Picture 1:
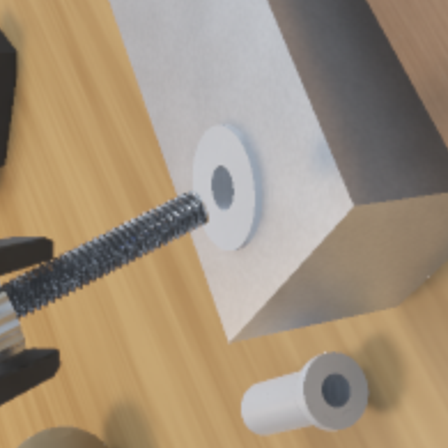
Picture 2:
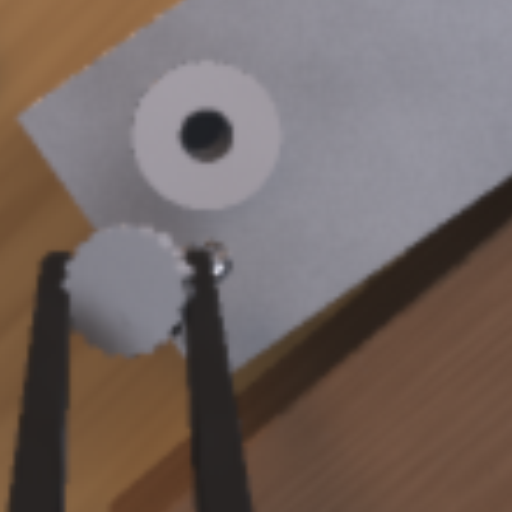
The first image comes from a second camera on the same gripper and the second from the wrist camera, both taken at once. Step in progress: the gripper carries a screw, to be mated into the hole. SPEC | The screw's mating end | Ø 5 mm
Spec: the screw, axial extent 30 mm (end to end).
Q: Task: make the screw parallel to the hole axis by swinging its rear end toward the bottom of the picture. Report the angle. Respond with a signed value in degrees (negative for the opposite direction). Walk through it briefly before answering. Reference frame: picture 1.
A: Tip at (199, 206)
20 mm back along its center line: (54, 279)
If it were straight, that would be at (46, 226)
The difference has a component of 54.0 px toward the bottom of the picture
At about 8.55 px/mm, that's 54.0 / 8.55 = 6.3 mm
Its rear end leans asin(6.3 / 20) = 18° that way, so its tip points toward the top of the picture
So: -18

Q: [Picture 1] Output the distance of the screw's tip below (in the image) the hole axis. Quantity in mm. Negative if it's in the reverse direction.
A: 2.1

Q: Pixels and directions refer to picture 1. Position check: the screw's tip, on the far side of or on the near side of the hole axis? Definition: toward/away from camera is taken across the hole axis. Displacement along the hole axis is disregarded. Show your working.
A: Tip at (199, 206), hole at (222, 188)
Gap along the axis ≈ 10.7 mm
Pushed straight in, it lands at (271, 196)
Its miss has a component of 47.9 px to the near side
Scale that way ≈ 3.65 px/mm
Offset = 47.9 / 3.65 = 13.1 mm
So: near side

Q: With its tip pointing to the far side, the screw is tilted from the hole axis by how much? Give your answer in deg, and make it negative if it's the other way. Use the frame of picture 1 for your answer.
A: -7
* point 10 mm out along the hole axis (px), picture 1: (157, 196)
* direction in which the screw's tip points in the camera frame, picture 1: [0.77, -0.38, 0.51]
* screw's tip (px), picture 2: (211, 262)
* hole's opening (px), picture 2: (206, 135)
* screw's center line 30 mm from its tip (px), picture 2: (122, 292)
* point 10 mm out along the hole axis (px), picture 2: (211, 142)
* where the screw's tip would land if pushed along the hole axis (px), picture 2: (205, 247)

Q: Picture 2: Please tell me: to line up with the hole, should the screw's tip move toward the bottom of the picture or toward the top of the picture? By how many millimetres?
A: up, 13.3 mm

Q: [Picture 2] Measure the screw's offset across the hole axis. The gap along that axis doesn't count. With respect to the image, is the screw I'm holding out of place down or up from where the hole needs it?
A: down
